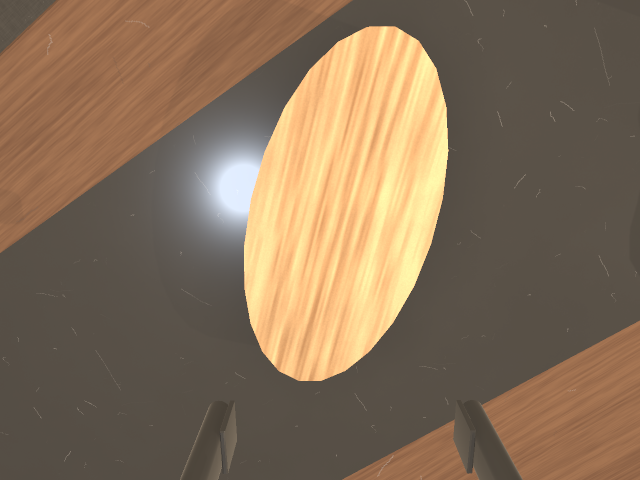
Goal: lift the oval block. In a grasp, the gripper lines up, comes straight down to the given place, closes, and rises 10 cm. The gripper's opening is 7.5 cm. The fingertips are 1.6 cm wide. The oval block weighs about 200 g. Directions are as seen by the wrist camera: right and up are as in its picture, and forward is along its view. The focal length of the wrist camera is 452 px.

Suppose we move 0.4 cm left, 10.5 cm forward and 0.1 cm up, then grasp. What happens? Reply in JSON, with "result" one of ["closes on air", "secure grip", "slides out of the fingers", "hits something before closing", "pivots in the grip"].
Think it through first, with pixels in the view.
Open fingertips: [262, 346] and [392, 345]
Their height above the table: 0.4 cm
Way in: clear.
The fingers overlap it by 2.4 cm from their tips.
They meet a corner or a slope.
That's too steep for friction to hold.
Answer: {"result": "slides out of the fingers"}

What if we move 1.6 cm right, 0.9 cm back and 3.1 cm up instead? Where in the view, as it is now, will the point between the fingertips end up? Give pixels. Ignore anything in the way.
[395, 335]

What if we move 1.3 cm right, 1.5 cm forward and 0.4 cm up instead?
[376, 393]

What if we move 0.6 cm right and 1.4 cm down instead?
[363, 459]

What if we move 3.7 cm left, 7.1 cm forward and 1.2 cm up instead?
[262, 339]
